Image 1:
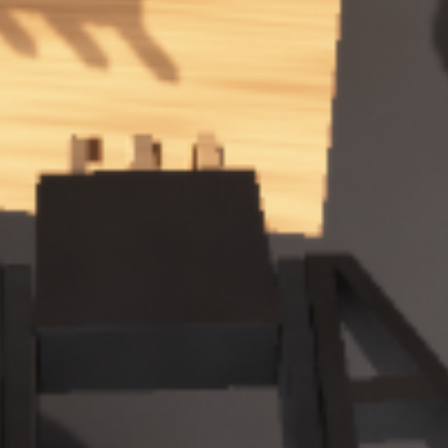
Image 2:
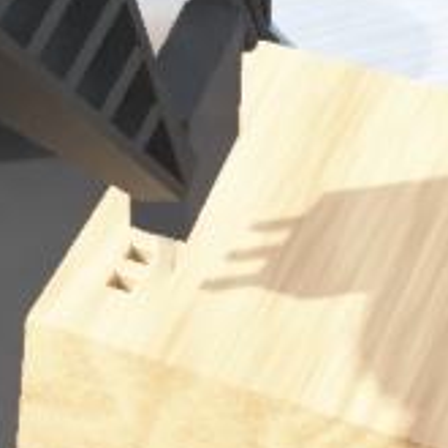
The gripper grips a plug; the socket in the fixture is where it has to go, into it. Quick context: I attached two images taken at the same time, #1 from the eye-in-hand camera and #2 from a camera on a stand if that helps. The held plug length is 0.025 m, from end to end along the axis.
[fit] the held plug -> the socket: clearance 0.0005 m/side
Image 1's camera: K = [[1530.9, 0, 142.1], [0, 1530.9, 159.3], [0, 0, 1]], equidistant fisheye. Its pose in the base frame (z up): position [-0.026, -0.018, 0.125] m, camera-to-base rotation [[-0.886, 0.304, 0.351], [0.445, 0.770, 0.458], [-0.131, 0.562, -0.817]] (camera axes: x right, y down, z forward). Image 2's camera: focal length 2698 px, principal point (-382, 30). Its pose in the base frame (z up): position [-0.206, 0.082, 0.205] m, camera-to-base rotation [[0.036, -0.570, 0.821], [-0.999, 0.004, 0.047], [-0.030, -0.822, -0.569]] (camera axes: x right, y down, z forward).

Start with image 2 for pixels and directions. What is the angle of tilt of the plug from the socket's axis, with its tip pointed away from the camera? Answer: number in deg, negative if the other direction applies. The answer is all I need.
9
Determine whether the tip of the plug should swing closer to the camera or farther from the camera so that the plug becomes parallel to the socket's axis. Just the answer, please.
closer
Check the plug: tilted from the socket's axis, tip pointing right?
yes
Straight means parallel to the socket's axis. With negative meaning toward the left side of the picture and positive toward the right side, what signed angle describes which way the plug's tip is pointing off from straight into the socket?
+4°
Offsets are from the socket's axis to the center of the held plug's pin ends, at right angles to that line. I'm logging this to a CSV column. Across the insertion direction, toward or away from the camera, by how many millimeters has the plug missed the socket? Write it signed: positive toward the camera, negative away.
2
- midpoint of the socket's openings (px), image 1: (145, 155)
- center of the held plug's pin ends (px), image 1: (142, 142)
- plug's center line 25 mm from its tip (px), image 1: (158, 356)
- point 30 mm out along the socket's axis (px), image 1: (88, 401)
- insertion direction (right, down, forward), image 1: [0.13, -0.56, 0.82]
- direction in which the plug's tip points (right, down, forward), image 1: [-0.04, -0.58, 0.81]
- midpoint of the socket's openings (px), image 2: (140, 253)
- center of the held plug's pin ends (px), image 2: (183, 232)
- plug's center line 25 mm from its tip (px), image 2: (187, 60)
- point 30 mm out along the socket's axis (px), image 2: (164, 20)
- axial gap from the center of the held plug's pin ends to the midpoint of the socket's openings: 5 mm
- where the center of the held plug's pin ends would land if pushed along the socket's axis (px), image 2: (179, 267)
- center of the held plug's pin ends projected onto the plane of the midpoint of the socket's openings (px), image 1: (149, 110)
